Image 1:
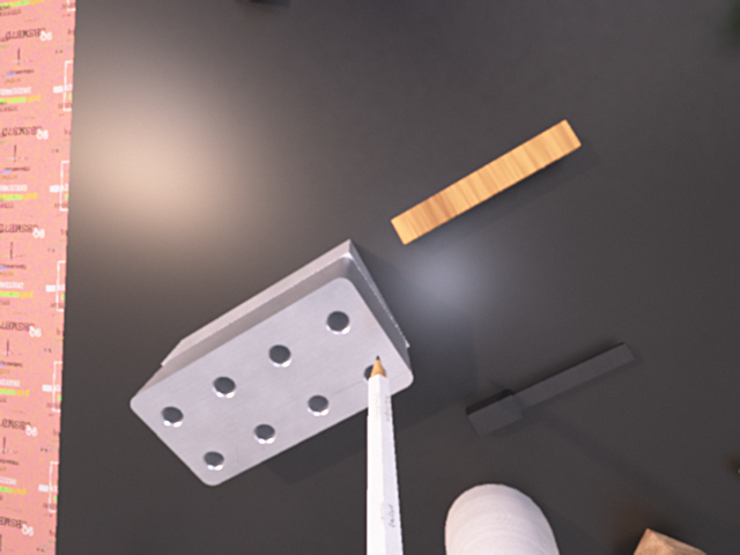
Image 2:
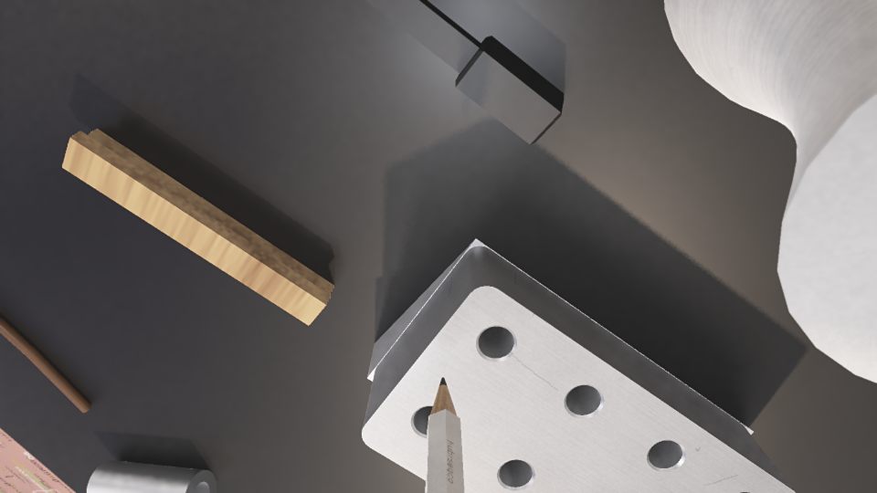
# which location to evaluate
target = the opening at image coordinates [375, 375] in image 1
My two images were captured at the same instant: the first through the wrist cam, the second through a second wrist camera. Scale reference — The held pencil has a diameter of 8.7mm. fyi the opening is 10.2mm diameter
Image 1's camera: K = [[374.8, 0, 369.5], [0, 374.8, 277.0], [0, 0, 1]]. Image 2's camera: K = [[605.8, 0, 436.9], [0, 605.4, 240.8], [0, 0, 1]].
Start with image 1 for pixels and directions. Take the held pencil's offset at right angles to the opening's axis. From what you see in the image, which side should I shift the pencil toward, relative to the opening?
The left
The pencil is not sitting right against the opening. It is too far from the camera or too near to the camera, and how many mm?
Too near to the camera, by 15.9 mm.
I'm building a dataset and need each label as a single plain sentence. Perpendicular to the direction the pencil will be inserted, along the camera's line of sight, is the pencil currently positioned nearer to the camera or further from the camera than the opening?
It is positioned nearer to the camera.
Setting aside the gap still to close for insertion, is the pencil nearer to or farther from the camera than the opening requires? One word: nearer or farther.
nearer
